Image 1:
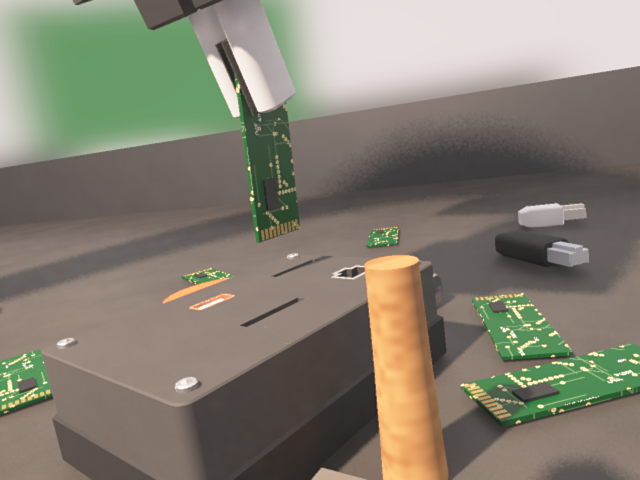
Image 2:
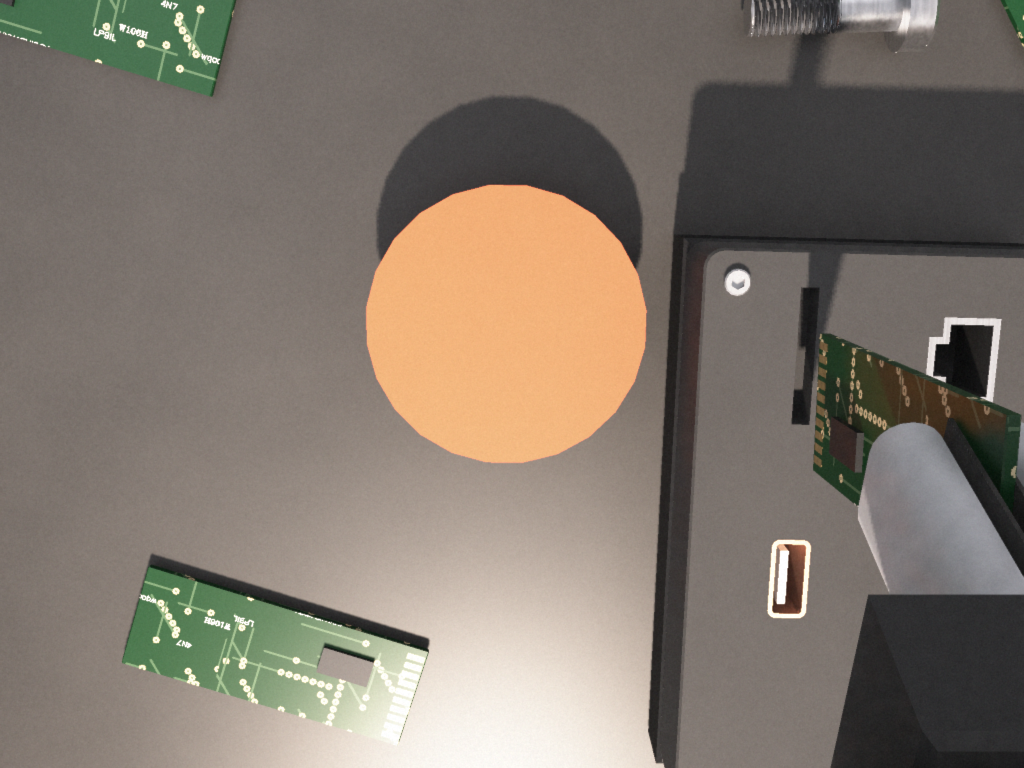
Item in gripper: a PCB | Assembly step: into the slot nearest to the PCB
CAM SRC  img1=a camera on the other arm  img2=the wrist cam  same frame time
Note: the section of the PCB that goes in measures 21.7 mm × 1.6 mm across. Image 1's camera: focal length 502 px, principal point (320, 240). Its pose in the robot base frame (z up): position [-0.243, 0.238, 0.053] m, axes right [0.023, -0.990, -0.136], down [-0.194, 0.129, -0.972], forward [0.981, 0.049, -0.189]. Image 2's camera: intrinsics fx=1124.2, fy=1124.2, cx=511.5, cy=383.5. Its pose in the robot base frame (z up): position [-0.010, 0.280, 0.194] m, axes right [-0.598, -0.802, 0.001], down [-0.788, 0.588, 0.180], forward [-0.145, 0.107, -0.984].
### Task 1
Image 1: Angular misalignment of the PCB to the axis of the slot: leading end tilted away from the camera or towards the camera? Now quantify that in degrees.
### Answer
2 degrees away

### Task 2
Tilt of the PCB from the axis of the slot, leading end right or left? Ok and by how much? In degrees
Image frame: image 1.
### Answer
2 degrees left

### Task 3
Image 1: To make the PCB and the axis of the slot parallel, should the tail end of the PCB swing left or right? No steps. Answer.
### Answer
Left

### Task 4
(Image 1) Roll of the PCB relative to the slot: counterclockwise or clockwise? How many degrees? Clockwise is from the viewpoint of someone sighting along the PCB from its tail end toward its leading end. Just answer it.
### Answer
1 degree counterclockwise

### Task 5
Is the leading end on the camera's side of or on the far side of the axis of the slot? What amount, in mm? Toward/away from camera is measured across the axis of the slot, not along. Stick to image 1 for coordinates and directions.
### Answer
3.1 mm to the camera's side

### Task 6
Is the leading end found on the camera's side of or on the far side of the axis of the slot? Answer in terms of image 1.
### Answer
Camera's side
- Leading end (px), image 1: (279, 235)
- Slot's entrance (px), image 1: (295, 267)
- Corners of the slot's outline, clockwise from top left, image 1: (270, 276), (312, 259), (318, 259), (276, 276)
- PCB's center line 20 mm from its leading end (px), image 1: (272, 180)
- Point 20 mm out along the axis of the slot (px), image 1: (287, 214)
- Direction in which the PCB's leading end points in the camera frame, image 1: [0.10, 0.97, 0.23]
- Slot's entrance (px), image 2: (805, 356)
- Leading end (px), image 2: (821, 402)
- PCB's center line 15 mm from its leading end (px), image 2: (855, 423)
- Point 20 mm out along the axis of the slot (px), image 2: (839, 377)
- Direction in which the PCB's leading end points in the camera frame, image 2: [-0.05, -0.19, 0.98]
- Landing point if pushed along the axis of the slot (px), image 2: (799, 386)
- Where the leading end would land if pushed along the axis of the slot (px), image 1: (284, 271)
